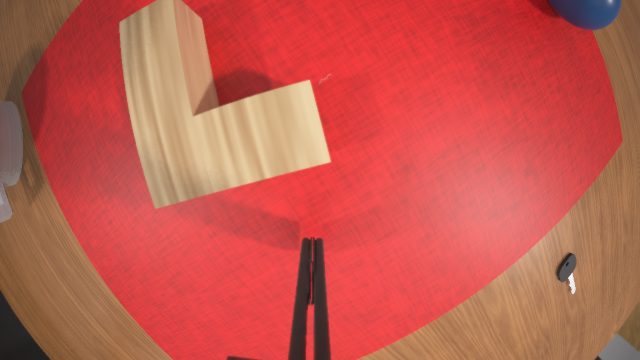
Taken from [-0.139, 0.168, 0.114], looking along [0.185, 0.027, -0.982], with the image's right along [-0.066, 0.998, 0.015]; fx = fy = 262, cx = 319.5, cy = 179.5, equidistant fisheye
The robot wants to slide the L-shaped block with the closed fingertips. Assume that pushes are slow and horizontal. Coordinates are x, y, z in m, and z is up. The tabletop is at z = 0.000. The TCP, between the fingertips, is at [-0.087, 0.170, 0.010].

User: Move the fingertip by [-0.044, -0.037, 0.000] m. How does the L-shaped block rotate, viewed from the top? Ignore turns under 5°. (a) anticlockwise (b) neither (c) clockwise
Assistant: b
